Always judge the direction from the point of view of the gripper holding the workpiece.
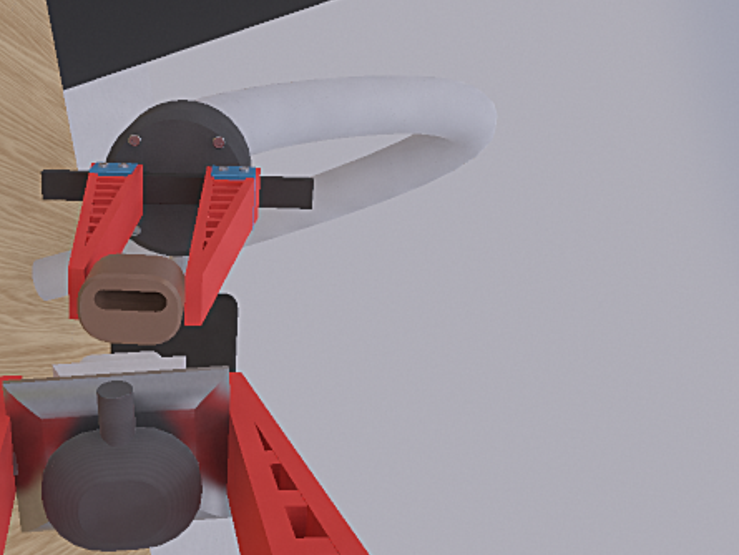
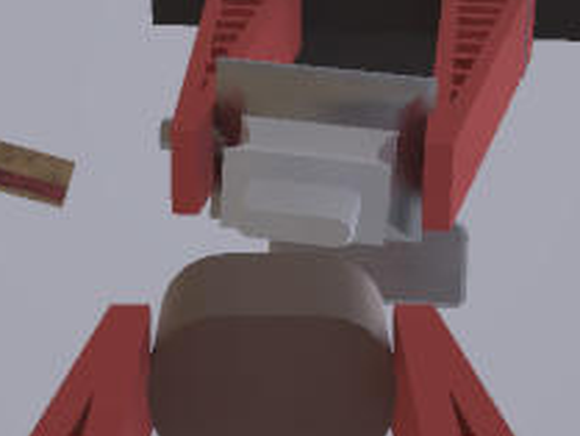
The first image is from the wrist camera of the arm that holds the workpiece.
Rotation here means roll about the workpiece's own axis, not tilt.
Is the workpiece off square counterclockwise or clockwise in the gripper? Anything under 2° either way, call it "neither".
counterclockwise
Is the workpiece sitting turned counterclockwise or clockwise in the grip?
counterclockwise
